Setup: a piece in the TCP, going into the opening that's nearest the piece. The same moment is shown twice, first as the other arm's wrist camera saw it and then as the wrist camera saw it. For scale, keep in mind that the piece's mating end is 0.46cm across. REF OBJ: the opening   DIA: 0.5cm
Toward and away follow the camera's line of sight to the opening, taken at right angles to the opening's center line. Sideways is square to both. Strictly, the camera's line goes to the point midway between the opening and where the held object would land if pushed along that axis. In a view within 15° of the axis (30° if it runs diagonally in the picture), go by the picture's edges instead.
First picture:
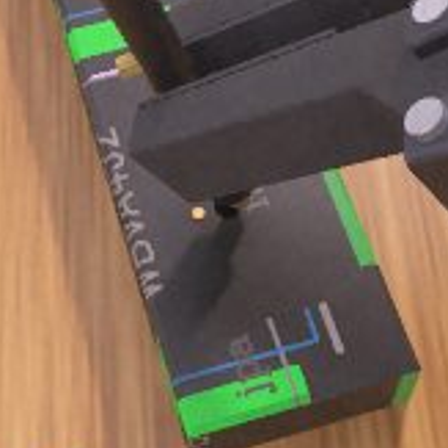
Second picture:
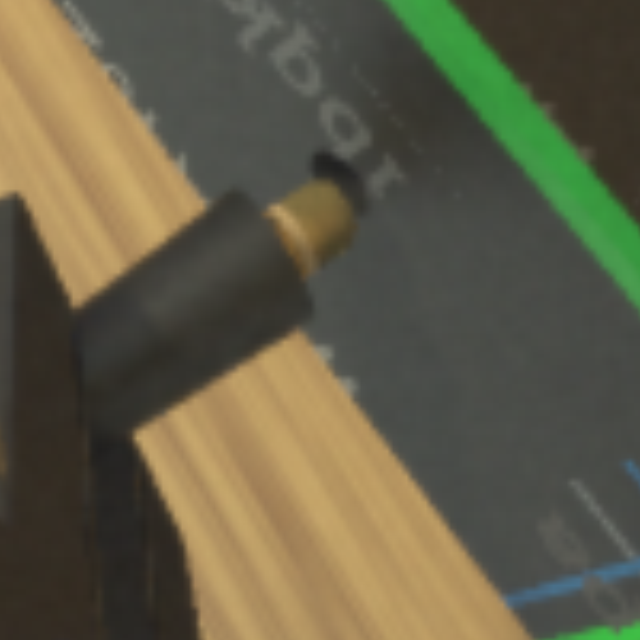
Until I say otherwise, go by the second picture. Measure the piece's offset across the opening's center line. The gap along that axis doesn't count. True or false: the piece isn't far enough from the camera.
True

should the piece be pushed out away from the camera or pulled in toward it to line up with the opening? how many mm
pushed out away from the camera, 2.1 mm

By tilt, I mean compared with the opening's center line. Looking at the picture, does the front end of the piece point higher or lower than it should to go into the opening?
lower

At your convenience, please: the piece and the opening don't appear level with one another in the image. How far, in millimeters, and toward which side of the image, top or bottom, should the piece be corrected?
Toward the top, 1.1 mm

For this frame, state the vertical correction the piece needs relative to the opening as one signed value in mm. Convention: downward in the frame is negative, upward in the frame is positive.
+1.1 mm

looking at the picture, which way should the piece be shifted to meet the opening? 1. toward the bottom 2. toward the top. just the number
2

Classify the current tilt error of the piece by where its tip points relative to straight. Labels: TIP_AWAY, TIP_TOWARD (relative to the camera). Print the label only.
TIP_TOWARD

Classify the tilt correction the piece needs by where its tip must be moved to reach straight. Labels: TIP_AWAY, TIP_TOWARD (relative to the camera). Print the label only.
TIP_AWAY
